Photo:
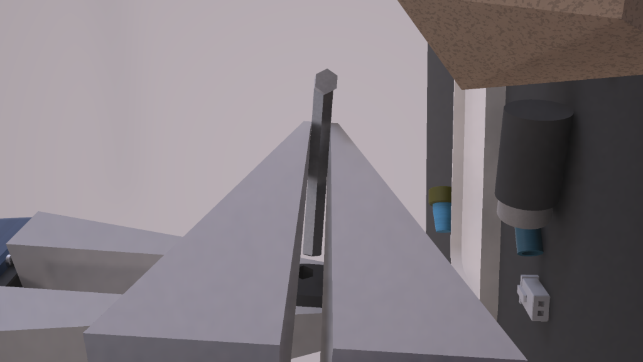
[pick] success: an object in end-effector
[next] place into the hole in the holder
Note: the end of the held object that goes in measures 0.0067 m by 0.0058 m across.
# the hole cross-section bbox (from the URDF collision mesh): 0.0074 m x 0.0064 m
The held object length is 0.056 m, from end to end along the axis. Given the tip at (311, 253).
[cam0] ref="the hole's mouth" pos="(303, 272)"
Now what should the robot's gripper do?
Swing the object's rear end 19° toward the camera, pivoting on its tip. Move the object 2 mm left and 1 mm away from the camera. Then slide it straight in.
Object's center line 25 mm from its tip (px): (317, 174)
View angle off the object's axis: 74°
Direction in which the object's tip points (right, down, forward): [-0.07, 0.99, 0.13]
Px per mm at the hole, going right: 3.1
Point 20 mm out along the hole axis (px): (306, 219)
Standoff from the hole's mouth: 8 mm
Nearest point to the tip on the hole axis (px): (304, 251)
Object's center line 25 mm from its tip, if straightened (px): (316, 183)
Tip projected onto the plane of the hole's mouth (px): (310, 275)
